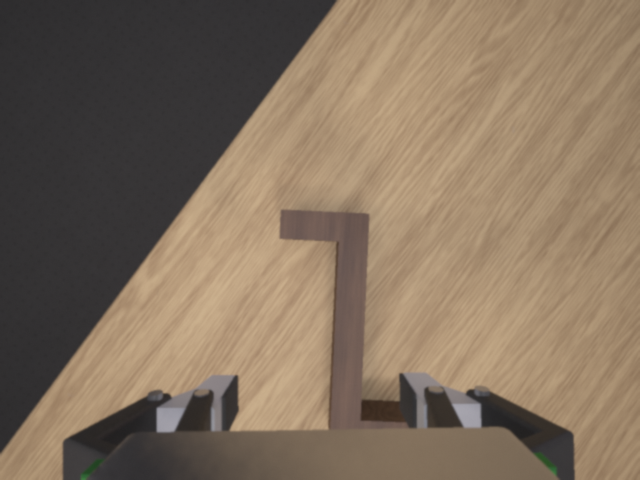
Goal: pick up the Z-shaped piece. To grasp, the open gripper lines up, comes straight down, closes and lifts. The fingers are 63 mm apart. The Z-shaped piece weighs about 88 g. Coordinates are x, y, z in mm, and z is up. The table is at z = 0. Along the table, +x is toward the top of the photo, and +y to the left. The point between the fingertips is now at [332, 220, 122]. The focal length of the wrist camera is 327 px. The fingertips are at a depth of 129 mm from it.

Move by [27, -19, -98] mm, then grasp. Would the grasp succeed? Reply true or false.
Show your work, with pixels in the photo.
Open fingertips: [301, 289] and [391, 288]
Their height above the table: 24 mm
Way in: clear.
The fingers overlap it by 6 mm from their tips.
Width at the pads: 19 mm
Once gripped, the pads press on it head-on.
Weight: about 88 g
Center of mass: [347, 325], 28 mm horizontally from the middle of where it's gripped
The pads can hold that.
Answer: true

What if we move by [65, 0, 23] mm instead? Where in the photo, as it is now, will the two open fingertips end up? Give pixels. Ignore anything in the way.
[222, 224] and [415, 222]

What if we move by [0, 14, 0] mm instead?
[202, 393] and [362, 391]

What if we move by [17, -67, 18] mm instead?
[425, 365] and [610, 362]

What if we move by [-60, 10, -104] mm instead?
[259, 412] and [348, 411]

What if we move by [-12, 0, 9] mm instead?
[233, 437] and [405, 435]

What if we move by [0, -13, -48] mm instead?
[283, 352] and [400, 351]

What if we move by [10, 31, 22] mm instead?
[125, 394] and [320, 392]
